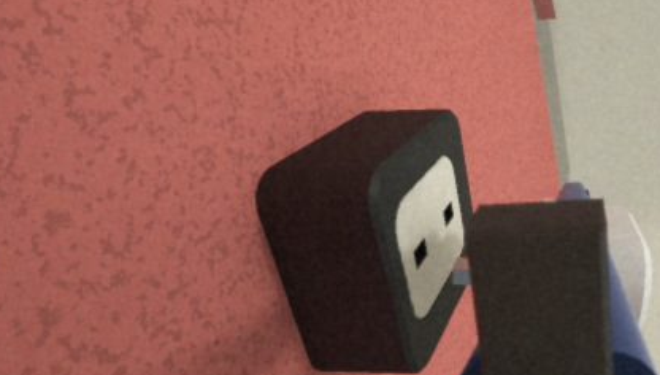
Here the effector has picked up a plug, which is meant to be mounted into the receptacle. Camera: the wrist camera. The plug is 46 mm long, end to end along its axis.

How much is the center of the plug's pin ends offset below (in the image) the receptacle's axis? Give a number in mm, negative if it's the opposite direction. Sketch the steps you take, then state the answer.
Tip at x=460, y=251, receptacle at x=435, y=232
Gap along the axis ≈ 8.6 mm
Pushed straight in, it lands at x=428, y=251
Its miss has a component of 19.1 px toward the bottom of the picture
Scale that way ≈ 3.76 px/mm
Offset = 19.1 / 3.76 = 5.1 mm
=> 5.1

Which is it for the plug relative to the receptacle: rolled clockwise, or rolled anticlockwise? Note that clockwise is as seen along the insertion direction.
clockwise

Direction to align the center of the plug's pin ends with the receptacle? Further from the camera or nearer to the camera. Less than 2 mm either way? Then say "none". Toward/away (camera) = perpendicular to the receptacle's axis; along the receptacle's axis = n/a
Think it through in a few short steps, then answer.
Tip at x=460, y=251, receptacle at x=435, y=232
Gap along the axis ≈ 8.6 mm
Pushed straight in, it lands at x=428, y=251
Its miss has a component of 6.7 px nearer to the camera
Scale that way ≈ 1.45 px/mm
Offset = 6.7 / 1.45 = 4.6 mm
=> further

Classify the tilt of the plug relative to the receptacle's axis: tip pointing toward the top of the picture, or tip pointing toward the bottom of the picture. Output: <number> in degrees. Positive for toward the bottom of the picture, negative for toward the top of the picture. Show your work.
Tip at x=460, y=251
30 mm back along its center line: x=573, y=261
If it were straight, that would be at x=574, y=252
The difference has a component of 10.4 px toward the bottom of the picture
At about 3.87 px/mm, that's 10.4 / 3.87 = 2.7 mm
Its tail end leans asin(2.7 / 30) = 5° that way, so its tip points toward the top of the picture
=> -5

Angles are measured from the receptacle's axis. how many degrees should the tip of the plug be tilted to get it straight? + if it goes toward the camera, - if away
-13°

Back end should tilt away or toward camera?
toward

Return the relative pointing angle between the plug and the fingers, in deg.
94 degrees
